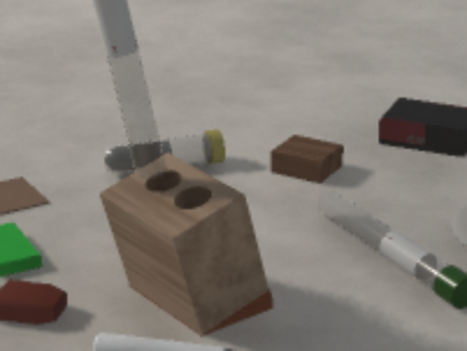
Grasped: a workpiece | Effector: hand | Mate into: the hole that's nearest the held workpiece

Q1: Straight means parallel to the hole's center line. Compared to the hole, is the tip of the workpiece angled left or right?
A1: Left.
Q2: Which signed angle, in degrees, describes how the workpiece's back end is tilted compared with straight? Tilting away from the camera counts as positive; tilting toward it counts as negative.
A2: +9°
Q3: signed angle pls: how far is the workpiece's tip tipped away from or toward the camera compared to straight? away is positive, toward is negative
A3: -9°
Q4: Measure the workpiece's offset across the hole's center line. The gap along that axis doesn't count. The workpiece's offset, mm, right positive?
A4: -3.1 mm
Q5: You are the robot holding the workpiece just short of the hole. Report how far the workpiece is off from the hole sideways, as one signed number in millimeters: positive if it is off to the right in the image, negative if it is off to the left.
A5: -3.1 mm
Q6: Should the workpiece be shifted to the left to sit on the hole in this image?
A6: No
